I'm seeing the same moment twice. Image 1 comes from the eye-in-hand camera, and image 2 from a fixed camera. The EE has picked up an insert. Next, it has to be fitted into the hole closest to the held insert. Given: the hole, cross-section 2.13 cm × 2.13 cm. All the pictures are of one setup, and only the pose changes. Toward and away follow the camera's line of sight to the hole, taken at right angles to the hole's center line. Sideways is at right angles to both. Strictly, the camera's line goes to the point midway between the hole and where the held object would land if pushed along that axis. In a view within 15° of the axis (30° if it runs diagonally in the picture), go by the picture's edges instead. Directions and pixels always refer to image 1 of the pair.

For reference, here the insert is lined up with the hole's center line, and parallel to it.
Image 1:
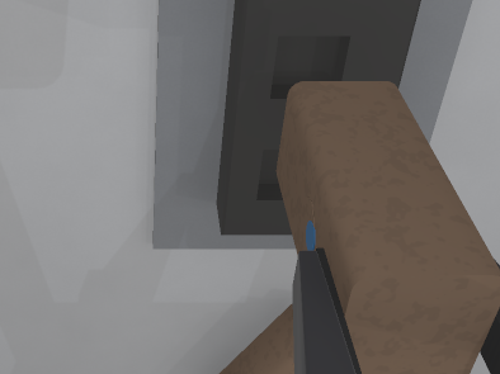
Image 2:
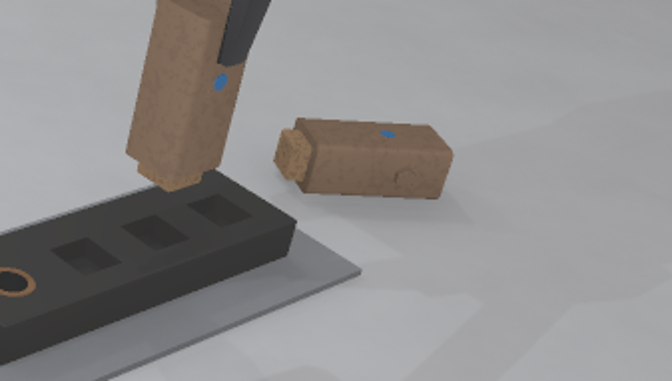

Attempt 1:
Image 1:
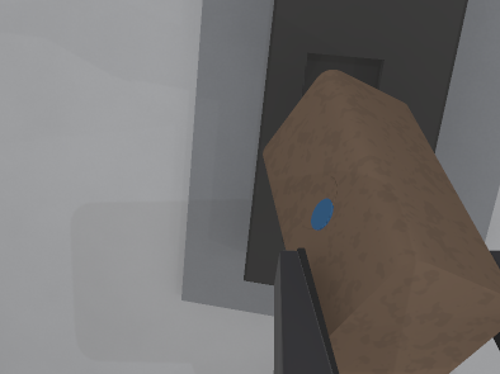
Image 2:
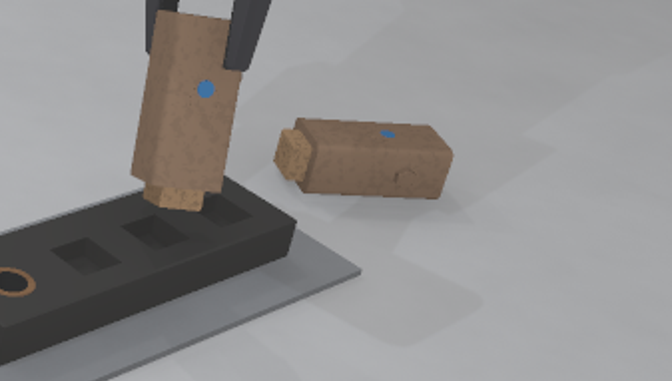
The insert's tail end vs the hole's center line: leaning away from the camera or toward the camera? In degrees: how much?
15 degrees away
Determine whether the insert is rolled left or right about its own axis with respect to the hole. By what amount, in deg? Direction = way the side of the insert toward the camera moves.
27 degrees right
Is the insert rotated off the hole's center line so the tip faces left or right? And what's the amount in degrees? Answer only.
14 degrees left
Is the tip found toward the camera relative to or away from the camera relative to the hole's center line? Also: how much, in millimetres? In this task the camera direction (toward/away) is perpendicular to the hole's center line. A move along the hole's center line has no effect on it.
3 mm away
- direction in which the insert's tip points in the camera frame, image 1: [0.00, -0.62, 0.78]
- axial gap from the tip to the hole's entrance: 14 mm

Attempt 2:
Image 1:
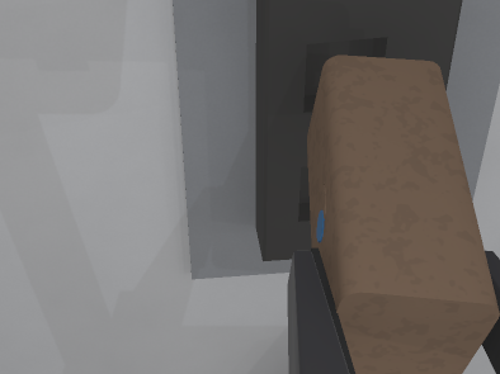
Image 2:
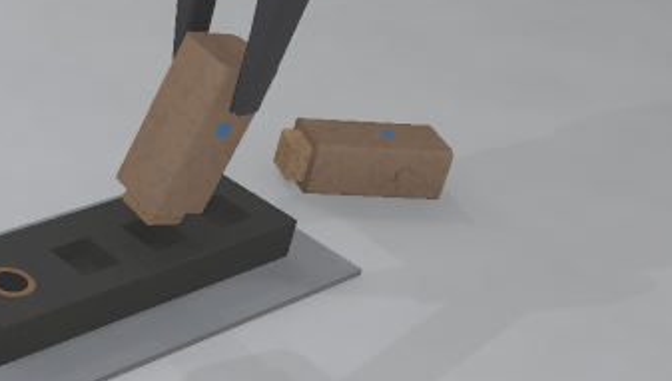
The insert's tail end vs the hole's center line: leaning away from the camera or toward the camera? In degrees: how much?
5 degrees away
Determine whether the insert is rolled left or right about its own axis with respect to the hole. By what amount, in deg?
6 degrees right
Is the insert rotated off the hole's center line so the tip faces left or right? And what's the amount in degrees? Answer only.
12 degrees right
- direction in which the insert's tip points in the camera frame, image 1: [0.13, -0.74, 0.66]
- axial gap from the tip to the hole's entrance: 8 mm
